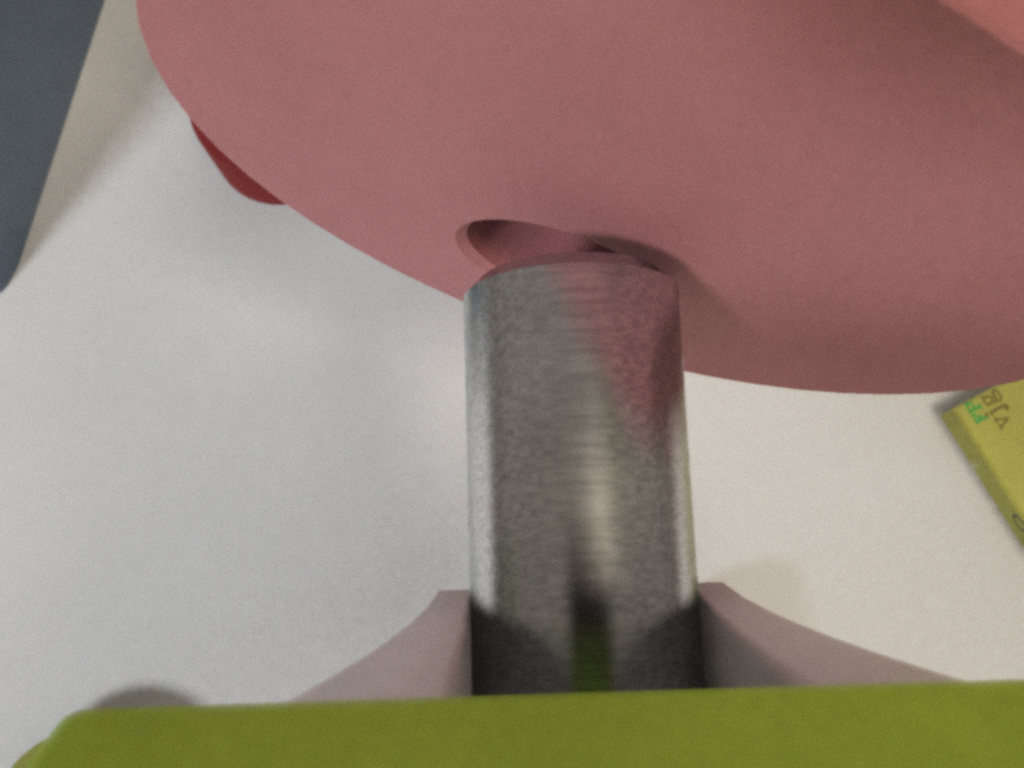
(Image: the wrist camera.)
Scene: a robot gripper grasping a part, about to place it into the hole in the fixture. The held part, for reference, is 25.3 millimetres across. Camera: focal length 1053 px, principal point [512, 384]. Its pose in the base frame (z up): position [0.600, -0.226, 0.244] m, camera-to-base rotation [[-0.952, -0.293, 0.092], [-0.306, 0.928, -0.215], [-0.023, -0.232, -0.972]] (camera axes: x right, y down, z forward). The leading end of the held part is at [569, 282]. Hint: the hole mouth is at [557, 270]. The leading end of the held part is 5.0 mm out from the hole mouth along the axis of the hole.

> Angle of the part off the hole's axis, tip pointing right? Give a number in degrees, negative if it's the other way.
-20
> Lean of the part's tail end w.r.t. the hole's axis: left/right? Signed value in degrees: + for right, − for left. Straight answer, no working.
20
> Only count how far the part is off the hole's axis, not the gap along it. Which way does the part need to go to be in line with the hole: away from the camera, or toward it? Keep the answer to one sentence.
It needs to go away from the camera.
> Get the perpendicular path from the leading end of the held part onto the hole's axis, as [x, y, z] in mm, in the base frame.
[2.8, 0.0, -11.4]
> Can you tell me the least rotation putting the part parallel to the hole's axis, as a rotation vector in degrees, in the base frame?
[1, 0, -20]
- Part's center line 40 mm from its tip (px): [584, 628]
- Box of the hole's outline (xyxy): [464, 223, 652, 310]
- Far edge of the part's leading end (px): [560, 308]
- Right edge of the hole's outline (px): [651, 300]
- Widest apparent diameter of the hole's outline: 197 px
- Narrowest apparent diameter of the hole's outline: 65 px
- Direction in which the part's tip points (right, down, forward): [-0.03, -0.98, 0.21]
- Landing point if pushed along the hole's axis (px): [581, 244]
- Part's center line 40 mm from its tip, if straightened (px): [463, 611]
